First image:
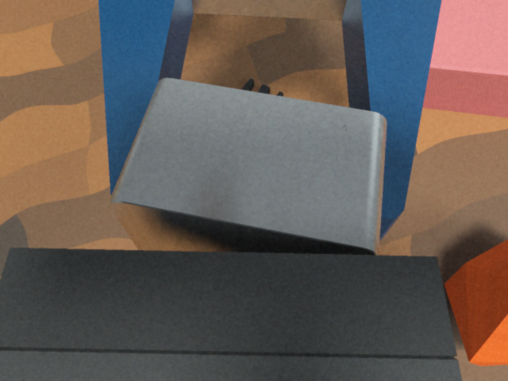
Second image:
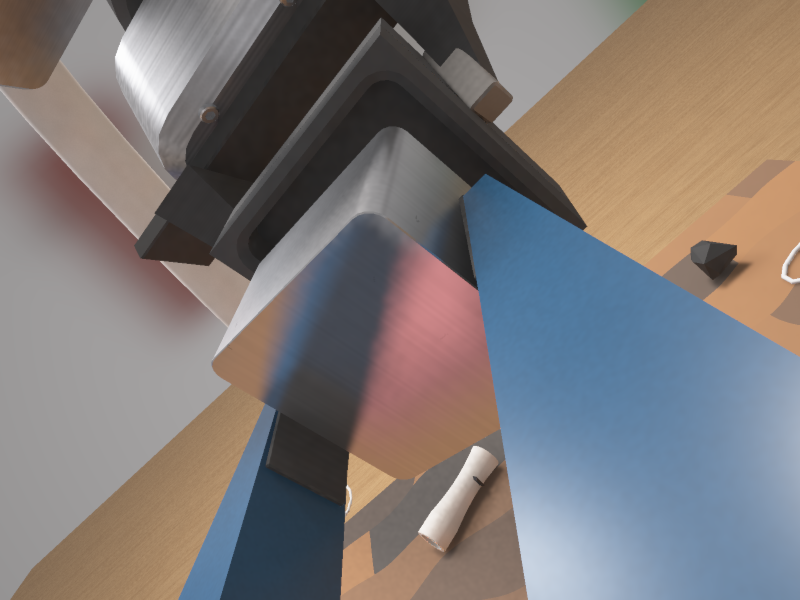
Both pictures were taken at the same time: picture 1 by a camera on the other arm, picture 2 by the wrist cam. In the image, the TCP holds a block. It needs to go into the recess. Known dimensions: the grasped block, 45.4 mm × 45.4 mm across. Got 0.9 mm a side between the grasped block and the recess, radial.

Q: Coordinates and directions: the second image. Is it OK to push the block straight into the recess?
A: Not yet. Swing the block's back end 7° to the right and 7° nearer to the camera, pivoting on its leading end. Move the block 1.4 mm to the left and 3.4 mm nearer to the camera. Then guide it straight in.
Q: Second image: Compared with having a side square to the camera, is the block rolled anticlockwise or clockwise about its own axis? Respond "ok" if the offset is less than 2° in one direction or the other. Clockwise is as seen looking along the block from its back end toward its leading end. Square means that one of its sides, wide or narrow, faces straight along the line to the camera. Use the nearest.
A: clockwise
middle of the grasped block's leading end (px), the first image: [241, 268]
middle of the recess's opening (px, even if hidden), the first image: [231, 302]
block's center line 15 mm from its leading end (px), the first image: [255, 204]
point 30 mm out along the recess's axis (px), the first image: [237, 167]
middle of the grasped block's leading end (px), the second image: [405, 272]
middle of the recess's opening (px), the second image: [397, 240]
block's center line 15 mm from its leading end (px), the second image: [397, 323]
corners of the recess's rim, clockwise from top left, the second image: [383, 71], [557, 228], [407, 365], [238, 252]
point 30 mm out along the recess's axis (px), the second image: [399, 322]
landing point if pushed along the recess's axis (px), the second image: [404, 254]
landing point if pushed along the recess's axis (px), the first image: [239, 306]
